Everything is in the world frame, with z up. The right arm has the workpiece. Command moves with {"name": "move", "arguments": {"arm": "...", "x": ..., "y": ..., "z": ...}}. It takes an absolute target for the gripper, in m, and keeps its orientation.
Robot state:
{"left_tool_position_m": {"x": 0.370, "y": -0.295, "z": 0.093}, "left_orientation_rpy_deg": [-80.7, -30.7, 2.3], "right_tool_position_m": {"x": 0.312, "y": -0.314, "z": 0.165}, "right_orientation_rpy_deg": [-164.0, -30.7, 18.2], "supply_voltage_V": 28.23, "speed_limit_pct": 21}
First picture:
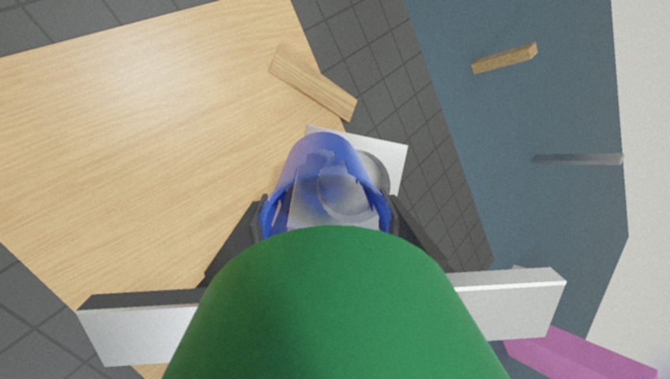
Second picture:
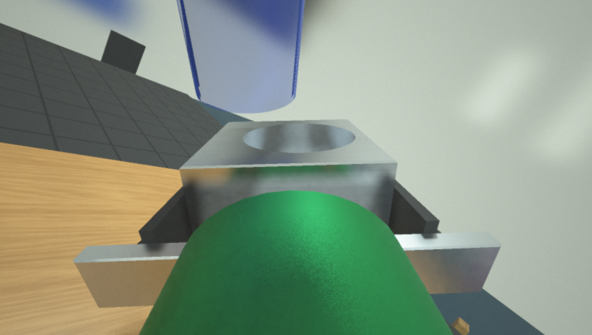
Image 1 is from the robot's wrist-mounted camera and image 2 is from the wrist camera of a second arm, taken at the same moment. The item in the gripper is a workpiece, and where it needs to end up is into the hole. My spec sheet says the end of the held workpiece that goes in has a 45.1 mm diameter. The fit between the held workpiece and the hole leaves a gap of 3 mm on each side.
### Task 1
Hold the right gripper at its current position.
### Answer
{"name": "move", "arguments": {"arm": "right", "x": 0.312, "y": -0.314, "z": 0.165}}
